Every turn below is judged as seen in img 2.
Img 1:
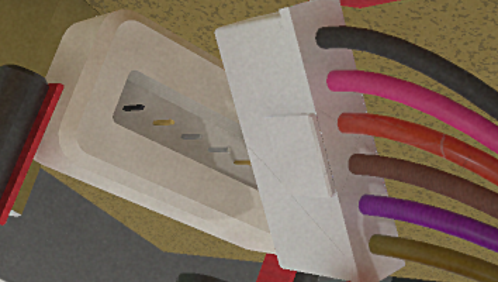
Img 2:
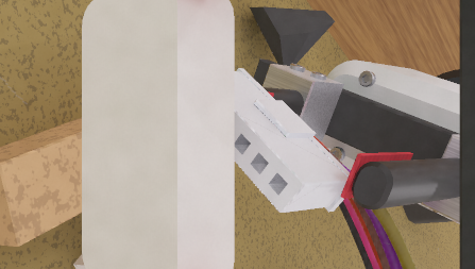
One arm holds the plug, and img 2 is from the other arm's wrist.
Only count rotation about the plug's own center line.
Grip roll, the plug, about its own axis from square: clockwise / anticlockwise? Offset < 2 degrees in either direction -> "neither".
clockwise
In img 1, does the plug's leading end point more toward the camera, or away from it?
away
